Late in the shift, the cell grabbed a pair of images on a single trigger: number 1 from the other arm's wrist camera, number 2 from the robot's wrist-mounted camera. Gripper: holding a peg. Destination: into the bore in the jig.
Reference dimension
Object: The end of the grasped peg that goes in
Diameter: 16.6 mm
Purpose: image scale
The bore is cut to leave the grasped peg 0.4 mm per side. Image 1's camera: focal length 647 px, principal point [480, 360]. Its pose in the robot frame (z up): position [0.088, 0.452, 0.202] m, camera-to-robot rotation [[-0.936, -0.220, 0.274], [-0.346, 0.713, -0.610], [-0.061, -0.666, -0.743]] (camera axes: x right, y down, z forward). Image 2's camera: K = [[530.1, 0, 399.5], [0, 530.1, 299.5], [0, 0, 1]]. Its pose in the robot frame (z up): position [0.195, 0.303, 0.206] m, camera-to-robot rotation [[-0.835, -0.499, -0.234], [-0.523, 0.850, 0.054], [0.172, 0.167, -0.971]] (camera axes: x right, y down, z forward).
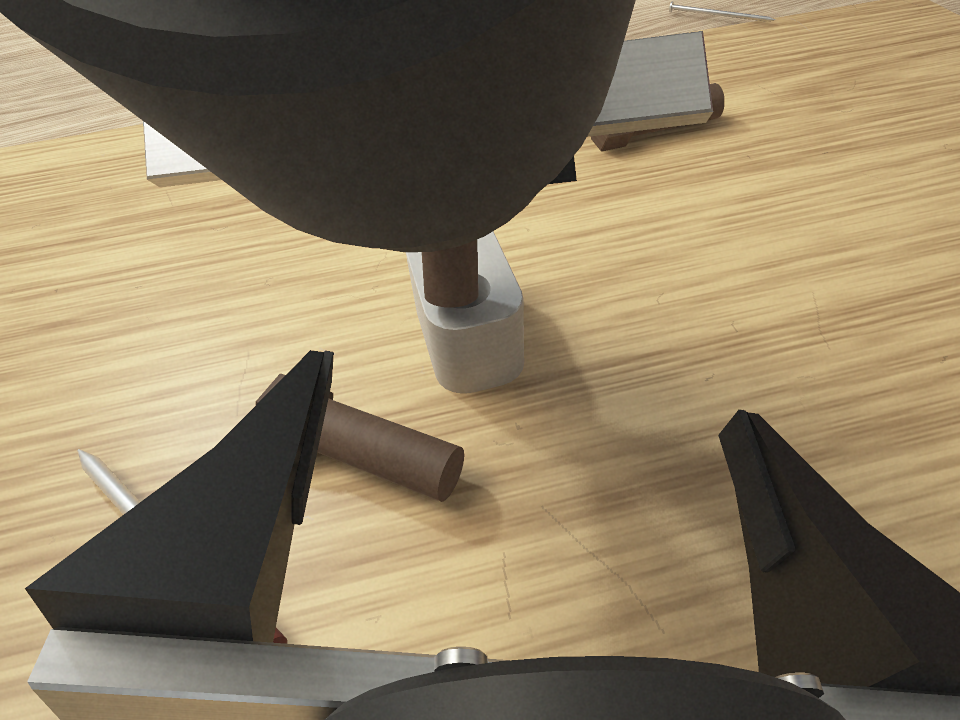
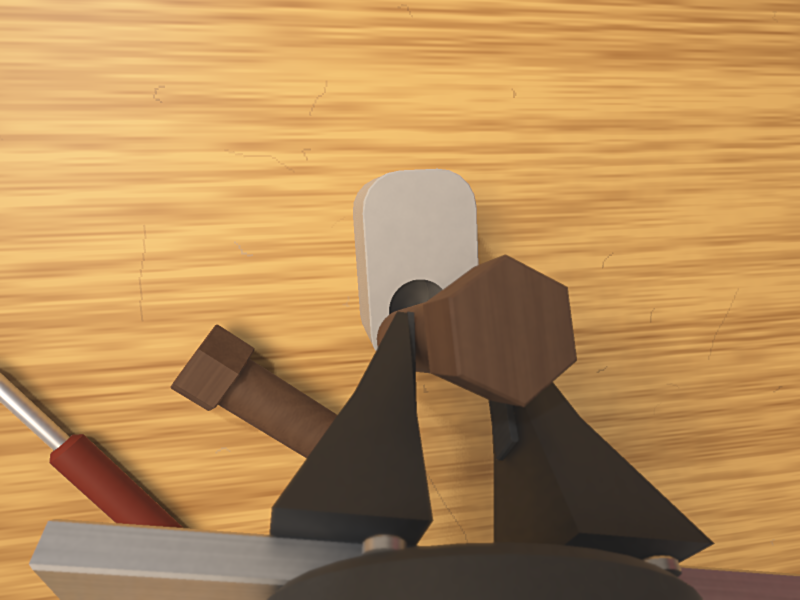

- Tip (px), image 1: [451, 295]
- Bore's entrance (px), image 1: [463, 289]
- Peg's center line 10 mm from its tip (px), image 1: [450, 264]
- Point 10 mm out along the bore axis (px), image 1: [460, 265]
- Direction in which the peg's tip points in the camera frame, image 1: [0.01, 0.85, 0.53]
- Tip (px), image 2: [406, 339]
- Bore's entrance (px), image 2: [419, 310]
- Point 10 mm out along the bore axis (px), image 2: [427, 317]
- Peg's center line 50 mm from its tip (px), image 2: [482, 332]
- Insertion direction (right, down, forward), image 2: [-0.17, -0.17, 0.97]
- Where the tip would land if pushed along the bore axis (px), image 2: [403, 335]
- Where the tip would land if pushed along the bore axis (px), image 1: [453, 307]

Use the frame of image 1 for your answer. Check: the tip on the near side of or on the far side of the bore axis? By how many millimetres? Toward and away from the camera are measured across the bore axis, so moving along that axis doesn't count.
Near side, 7.5 mm

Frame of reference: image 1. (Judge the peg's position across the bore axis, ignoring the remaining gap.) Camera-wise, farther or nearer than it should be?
Nearer

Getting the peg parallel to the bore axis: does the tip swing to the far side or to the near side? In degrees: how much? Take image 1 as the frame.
Far side, 15.6°

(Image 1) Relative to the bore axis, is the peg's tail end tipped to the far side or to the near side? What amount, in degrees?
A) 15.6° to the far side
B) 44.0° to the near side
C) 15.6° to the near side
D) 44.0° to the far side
A

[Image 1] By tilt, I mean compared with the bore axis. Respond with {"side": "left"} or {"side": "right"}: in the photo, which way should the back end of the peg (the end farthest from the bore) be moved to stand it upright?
{"side": "left"}

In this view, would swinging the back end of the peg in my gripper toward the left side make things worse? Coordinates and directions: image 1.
No

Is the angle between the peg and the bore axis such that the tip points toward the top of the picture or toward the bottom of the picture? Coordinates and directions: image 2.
Down

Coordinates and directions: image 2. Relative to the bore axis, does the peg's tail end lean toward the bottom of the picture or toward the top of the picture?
Up
